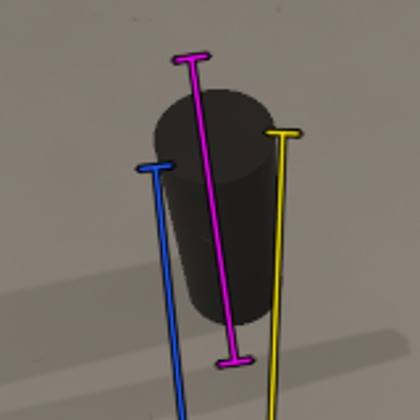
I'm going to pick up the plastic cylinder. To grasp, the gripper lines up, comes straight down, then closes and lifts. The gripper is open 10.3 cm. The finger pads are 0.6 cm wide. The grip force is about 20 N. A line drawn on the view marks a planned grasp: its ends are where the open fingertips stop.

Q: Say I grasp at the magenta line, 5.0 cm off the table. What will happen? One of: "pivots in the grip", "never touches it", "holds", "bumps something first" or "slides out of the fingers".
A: holds
